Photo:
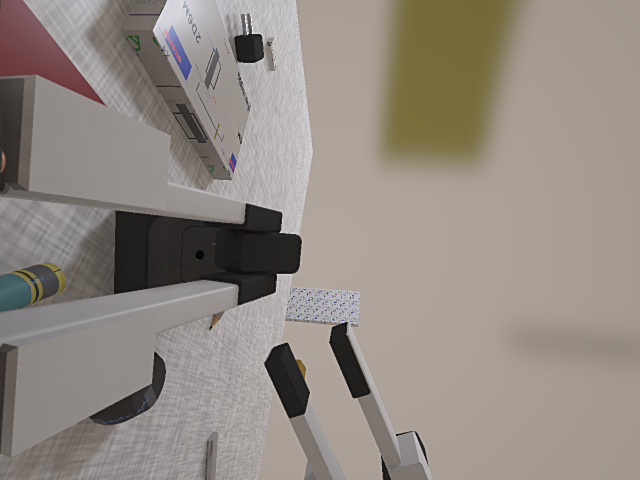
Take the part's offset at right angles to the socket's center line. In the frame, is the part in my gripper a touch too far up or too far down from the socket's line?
up
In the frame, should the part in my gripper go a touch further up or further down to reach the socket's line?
down
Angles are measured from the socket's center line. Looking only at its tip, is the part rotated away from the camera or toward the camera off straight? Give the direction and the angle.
Away from the camera, 6°
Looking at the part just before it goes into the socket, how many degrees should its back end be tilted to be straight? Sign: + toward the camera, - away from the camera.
-6°
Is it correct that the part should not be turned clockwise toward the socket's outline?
Yes
